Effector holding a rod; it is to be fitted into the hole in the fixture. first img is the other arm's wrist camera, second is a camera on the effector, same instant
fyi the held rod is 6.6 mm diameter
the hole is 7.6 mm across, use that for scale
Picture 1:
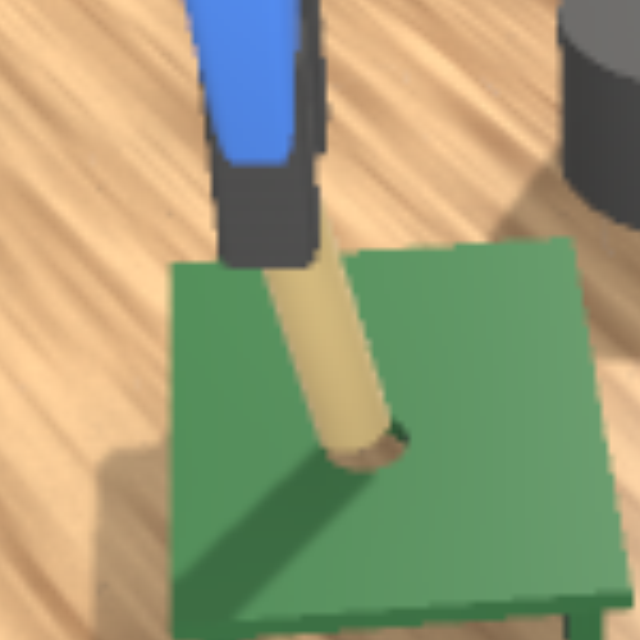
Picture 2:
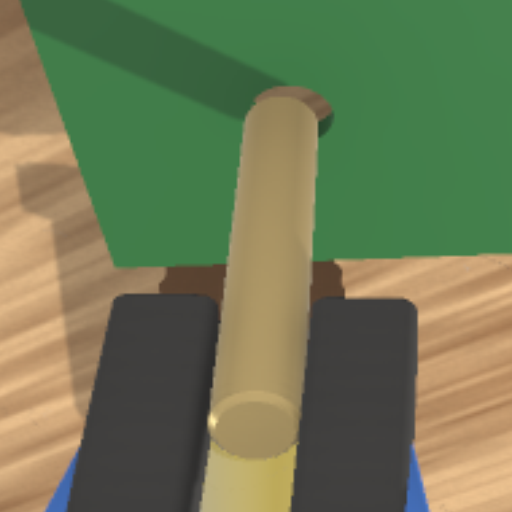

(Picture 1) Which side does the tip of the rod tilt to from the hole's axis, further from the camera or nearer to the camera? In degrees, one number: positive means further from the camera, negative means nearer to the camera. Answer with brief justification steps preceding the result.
If it were straight, the rod would be seen about 49° from end-on
It's seen about 54° from end-on
Its rear end leans 54 - 49 = 5° further from the camera, so its tip points nearer to the camera
Answer: -5
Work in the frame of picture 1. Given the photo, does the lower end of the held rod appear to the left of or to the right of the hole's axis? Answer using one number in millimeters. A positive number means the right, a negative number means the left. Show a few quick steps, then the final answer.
Tip at [355, 431], hole at [365, 441]
Gap along the axis ≈ 1.8 mm
Pushed straight in, it lands at [356, 447]
Its miss has a component of 9.5 px to the left
Scale that way ≈ 11.27 px/mm
Offset = 9.5 / 11.27 = 0.8 mm
Answer: -0.8
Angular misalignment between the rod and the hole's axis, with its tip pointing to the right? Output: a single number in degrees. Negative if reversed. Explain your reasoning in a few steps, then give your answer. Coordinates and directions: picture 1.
Tip at [355, 431]
10 mm back along its center line: [326, 342]
If it were straight, that would be at [349, 344]
The difference has a component of 22.3 px to the left
At about 11.65 px/mm, that's 22.3 / 11.65 = 1.9 mm
Its rear end leans asin(1.9 / 10) = 11° that way, so its tip points to the right
Answer: 11
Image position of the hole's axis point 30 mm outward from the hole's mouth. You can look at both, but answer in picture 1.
[346, 167]
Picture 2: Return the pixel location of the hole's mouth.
[292, 114]
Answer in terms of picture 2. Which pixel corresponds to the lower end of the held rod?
[281, 123]
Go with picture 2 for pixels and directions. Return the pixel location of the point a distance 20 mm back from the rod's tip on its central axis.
[268, 272]
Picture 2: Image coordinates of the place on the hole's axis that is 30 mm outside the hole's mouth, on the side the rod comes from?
[253, 402]
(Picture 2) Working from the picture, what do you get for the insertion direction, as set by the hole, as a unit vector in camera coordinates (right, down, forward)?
[0.02, -0.65, 0.76]
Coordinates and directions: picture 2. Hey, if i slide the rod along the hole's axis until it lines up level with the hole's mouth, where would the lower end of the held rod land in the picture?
[283, 108]
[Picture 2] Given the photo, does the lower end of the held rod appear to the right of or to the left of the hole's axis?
left
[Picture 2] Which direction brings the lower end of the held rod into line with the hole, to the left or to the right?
right
